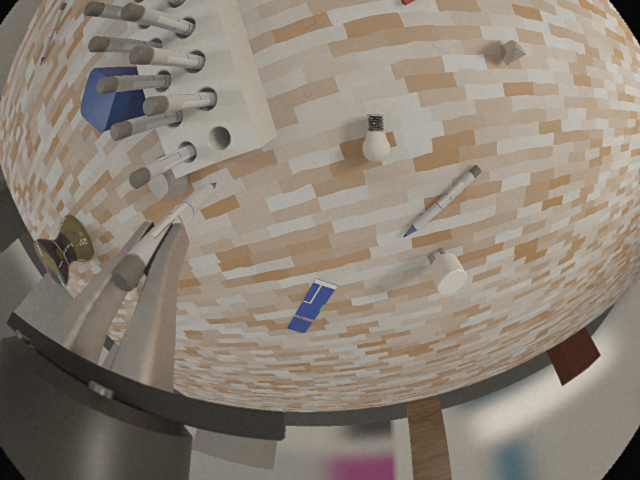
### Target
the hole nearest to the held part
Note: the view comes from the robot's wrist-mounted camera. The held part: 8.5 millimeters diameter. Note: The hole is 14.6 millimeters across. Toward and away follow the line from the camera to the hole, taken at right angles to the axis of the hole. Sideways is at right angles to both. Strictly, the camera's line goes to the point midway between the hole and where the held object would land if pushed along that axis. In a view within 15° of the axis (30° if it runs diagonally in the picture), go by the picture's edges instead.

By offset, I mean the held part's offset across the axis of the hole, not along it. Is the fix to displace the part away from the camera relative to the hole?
No

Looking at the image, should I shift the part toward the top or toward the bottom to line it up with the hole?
Shift it toward the top of the image.

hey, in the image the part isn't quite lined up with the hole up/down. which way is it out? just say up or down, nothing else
down

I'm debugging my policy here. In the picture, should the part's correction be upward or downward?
Upward

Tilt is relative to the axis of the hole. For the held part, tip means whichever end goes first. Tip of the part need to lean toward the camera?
Yes
